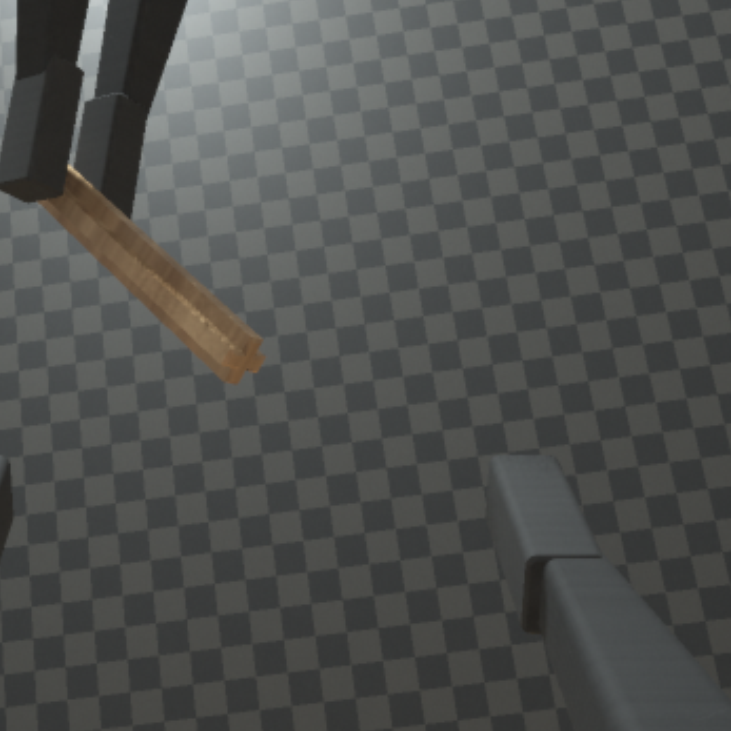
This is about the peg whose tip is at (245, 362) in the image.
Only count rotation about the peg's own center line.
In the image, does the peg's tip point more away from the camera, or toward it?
toward
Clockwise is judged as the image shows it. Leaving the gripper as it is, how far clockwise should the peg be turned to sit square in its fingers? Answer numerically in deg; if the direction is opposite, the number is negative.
7
